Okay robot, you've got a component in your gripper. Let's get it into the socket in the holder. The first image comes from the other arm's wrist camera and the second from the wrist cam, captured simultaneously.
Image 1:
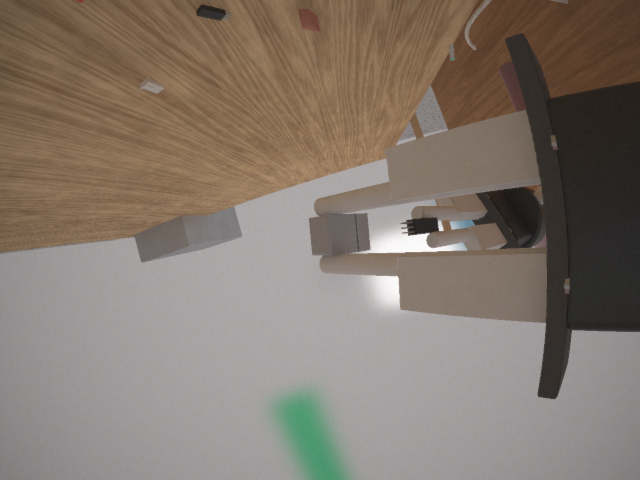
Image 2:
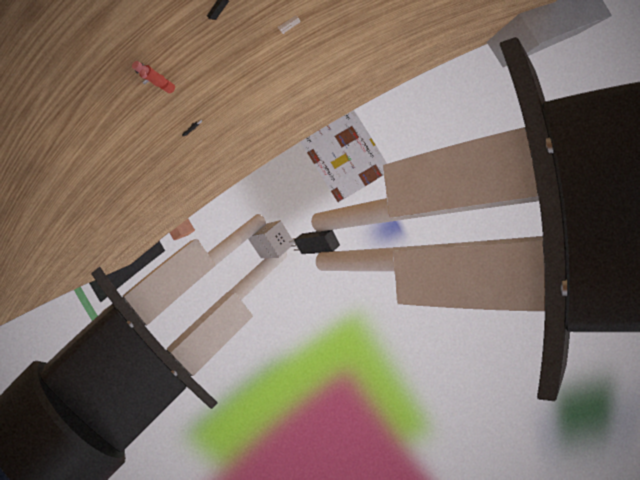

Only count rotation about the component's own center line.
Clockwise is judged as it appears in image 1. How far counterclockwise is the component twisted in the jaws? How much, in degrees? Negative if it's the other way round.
-28

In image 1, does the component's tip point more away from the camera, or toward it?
toward
